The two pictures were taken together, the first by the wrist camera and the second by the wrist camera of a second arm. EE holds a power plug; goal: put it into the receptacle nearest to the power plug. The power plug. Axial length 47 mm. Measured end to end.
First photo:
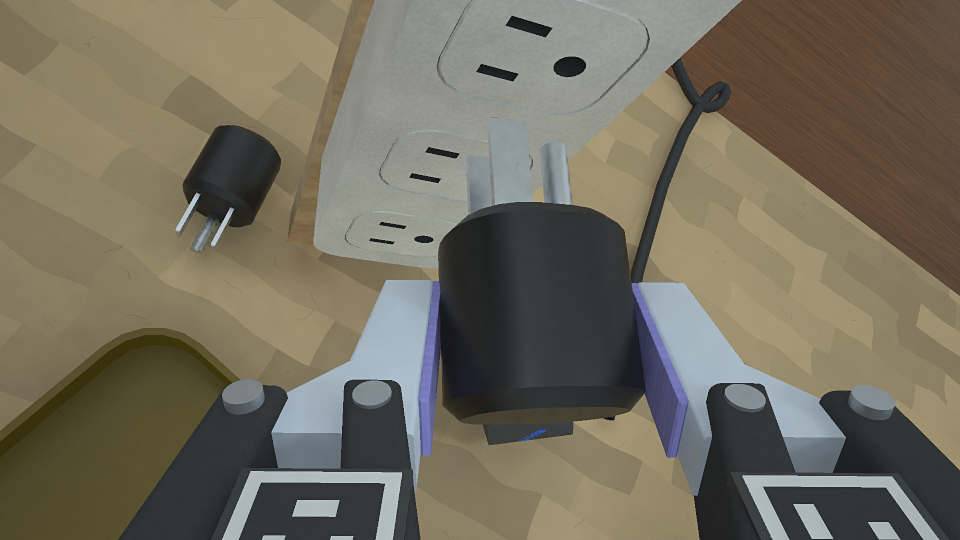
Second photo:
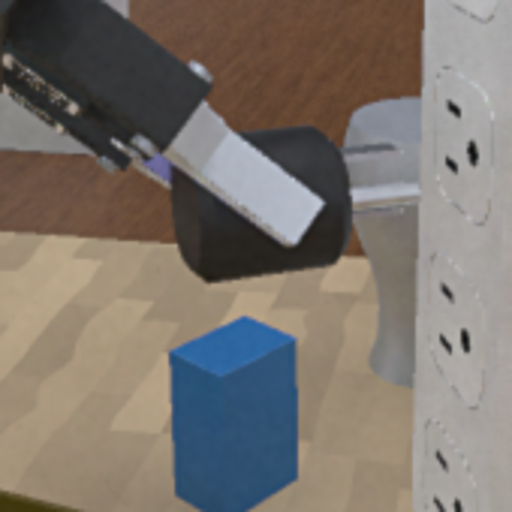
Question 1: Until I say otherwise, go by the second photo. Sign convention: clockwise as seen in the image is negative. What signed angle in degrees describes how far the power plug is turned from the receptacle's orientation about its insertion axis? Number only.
5.0
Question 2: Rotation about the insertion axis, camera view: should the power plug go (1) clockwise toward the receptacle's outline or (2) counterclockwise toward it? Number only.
1
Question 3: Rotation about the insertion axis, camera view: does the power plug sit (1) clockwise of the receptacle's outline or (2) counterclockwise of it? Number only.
2
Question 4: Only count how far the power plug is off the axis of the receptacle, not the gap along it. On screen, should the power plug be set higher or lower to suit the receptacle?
higher
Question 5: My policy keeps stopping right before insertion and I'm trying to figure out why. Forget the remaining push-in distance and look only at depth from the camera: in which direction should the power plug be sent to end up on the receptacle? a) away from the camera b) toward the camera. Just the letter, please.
b
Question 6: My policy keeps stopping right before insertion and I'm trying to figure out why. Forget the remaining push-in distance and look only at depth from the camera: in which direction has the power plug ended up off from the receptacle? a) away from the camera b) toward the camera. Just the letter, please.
a
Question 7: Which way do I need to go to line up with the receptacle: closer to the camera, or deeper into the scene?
Closer to the camera.
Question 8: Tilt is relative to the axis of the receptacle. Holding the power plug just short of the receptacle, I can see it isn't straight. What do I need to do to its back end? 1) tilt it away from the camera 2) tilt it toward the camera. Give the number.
1
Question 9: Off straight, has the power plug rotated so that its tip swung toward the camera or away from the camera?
Away from the camera
